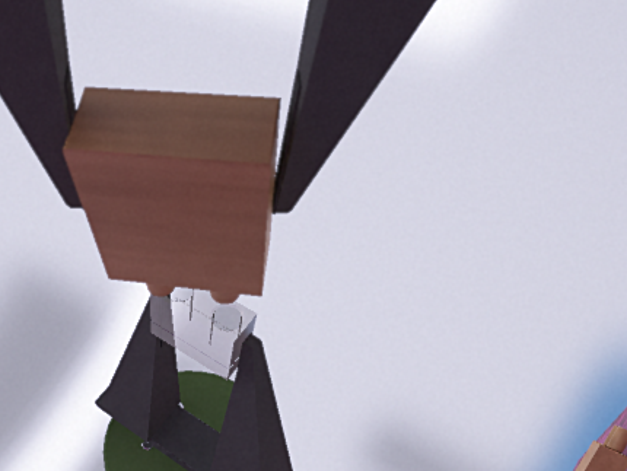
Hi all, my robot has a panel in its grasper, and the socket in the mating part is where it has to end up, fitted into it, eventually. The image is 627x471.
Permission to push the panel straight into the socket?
No. Tilt the panel's back end 5.4° right and 7.9° to the far side, pivoting on its tip. Roll it 25.4° clockwise, as seen from its back end. Shift the panel 3.2 mm right and 7.7 mm to the far side. Then push it straight in.
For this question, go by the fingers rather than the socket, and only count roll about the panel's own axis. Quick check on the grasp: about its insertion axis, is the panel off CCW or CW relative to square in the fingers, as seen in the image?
CW
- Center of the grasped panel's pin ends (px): (193, 288)
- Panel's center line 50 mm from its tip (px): (177, 169)
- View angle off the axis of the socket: 36.5°
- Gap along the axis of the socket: 16.8 mm
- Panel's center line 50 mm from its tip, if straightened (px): (202, 147)
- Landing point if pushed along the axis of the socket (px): (190, 322)
